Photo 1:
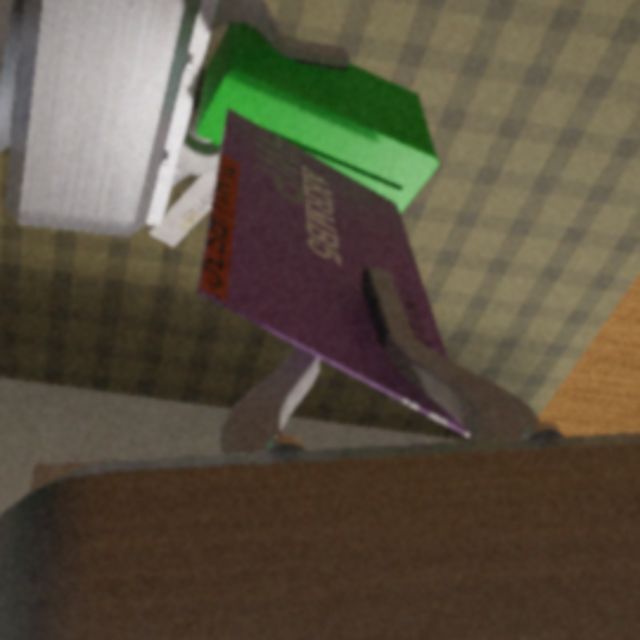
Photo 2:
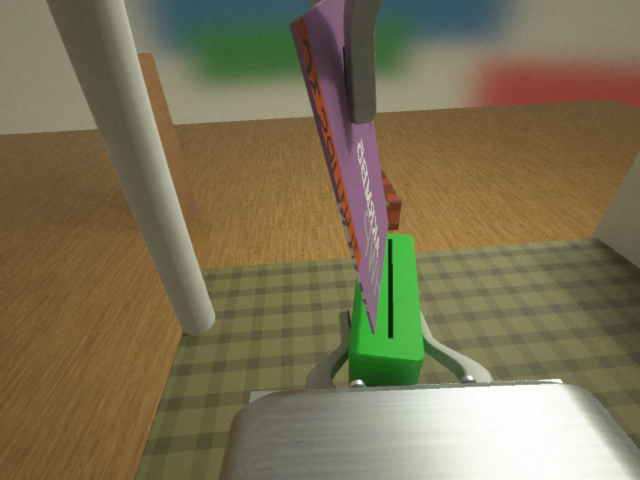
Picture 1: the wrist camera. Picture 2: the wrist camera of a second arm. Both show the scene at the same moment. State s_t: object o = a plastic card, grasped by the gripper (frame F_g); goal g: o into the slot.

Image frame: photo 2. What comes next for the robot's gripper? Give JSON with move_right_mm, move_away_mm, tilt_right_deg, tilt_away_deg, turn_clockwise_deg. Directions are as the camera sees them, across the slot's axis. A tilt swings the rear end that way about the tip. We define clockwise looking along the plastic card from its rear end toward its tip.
{"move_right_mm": 3.8, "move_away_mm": 5.0, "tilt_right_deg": 10, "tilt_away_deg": 6, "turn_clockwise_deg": -5}
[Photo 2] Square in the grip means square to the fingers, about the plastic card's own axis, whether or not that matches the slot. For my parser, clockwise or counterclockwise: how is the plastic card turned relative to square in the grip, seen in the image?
clockwise
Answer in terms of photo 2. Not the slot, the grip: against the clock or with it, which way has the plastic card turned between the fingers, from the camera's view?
with
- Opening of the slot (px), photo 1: (319, 153)
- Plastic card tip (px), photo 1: (312, 156)
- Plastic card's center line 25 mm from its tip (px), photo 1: (318, 198)
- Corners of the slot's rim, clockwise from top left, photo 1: (235, 114), (403, 186), (399, 190), (232, 120)
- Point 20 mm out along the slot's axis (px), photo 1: (322, 197)
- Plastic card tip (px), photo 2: (381, 270)
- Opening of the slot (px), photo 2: (390, 280)
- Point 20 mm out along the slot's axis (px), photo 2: (395, 242)
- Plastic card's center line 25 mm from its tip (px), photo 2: (372, 220)
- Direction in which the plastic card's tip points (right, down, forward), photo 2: [0.25, 0.73, 0.64]
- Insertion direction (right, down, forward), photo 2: [0.05, 0.78, 0.62]
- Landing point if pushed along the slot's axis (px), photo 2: (379, 288)
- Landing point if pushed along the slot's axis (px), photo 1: (311, 136)
